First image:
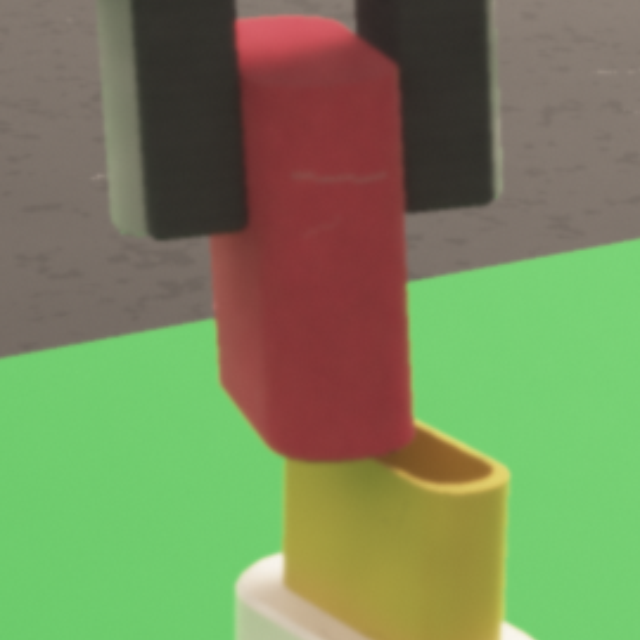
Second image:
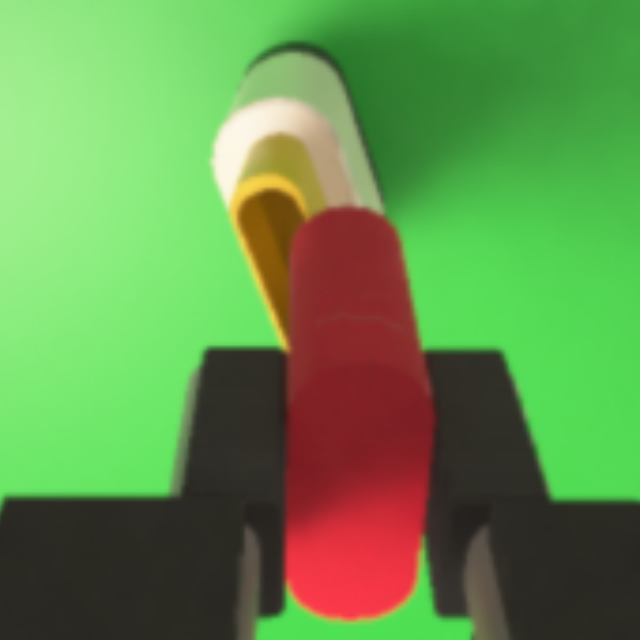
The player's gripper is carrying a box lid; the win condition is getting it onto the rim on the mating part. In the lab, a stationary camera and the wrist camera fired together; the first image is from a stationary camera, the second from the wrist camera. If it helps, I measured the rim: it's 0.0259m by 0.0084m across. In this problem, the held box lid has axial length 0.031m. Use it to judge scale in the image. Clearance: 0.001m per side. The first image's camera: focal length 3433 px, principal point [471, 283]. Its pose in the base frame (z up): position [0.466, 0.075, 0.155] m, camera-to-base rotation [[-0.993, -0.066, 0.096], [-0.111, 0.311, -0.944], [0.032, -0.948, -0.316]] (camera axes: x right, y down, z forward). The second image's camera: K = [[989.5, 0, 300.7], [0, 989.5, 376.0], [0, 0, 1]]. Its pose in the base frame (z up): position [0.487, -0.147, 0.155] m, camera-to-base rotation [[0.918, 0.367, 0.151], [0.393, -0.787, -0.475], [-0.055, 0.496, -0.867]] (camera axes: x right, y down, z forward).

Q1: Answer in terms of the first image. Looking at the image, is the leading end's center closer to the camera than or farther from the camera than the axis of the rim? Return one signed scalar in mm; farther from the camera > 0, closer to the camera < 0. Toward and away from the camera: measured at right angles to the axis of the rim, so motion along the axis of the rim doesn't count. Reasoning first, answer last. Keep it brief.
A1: The first image: leading end at [314, 410], rim at [394, 439]
The second image: leading end at [343, 324], rim at [294, 281]
Let g be the gap along the axis, d the offset away from the first image's camera, and s the offset to the right in the first image
s ≈ -6.8 mm
In the first image it looks 2.3 mm out along the axis: 0.93 g + 0.36 d = 2.3
In the second image it looks 4.1 mm out along the axis: 0.41 g + 0.9 d - 0.12 s = 4.1
Solving: g = 1.3 mm, d = 3.1 mm
Final answer: 3.1
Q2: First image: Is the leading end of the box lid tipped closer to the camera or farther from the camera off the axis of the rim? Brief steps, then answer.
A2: If it were straight, the box lid would be seen about 69° from end-on
It's seen about 73° from end-on
Its tail end leans 73 - 69 = 4° farther from the camera, so its leading end points closer to the camera
Final answer: closer
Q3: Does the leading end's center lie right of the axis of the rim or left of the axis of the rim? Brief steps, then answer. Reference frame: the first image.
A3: Leading end at [314, 410], rim at [394, 439]
Gap along the axis ≈ 1.4 mm
Pushed straight on, it lands at [313, 425]
Its miss has a component of 80.7 px left
Scale that way ≈ 11.85 px/mm
Offset = 80.7 / 11.85 = 6.8 mm
Final answer: left
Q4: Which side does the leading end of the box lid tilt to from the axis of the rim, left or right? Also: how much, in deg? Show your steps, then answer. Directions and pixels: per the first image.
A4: Leading end at [314, 410]
30 mm back along its center line: [294, 64]
If it were straight, that would be at [320, 68]
The difference has a component of 26.2 px left
At about 12.19 px/mm, that's 26.2 / 12.19 = 2.1 mm
Its tail end leans asin(2.1 / 30) = 4° that way, so its leading end points right
Final answer: 4° right
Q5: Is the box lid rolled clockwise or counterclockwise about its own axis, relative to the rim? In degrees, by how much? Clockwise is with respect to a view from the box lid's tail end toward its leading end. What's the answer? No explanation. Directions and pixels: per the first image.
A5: 20° clockwise
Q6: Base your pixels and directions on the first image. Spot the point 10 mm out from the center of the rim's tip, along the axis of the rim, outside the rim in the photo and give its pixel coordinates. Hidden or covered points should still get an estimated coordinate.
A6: [397, 327]
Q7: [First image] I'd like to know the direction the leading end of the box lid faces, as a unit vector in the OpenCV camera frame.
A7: [0.04, 0.96, 0.27]
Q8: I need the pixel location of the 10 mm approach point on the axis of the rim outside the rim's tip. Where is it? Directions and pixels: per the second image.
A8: [288, 320]
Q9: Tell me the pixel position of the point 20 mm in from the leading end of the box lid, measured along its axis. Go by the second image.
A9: [351, 428]
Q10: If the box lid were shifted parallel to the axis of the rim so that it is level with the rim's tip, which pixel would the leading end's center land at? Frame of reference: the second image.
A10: [344, 319]
